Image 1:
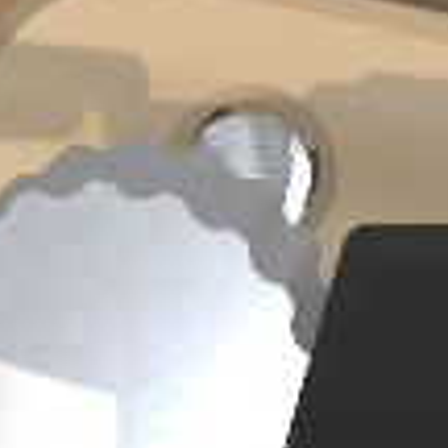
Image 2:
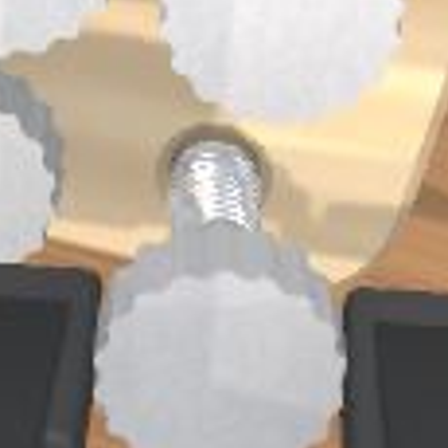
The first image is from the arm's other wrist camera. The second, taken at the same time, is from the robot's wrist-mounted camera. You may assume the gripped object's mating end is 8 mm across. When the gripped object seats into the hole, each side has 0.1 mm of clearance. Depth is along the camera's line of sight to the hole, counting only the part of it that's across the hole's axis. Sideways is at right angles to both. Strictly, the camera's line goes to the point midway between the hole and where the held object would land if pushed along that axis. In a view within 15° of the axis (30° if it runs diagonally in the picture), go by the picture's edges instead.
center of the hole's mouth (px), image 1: (249, 172)
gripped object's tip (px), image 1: (248, 175)
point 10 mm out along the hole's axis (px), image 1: (219, 234)
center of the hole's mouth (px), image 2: (214, 176)
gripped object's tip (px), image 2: (214, 177)
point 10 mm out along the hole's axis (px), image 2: (209, 235)
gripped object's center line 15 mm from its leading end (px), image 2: (216, 271)
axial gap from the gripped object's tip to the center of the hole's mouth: 0 mm
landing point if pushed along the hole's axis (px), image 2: (214, 175)
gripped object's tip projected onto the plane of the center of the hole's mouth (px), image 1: (249, 173)
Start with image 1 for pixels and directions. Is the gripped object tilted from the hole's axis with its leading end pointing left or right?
right
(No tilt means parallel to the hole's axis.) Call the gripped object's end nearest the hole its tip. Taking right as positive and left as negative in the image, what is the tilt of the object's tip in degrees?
3°
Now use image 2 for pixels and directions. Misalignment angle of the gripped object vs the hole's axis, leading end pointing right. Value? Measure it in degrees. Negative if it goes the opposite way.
-3
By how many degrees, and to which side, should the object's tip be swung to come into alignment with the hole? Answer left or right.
3 degrees, right
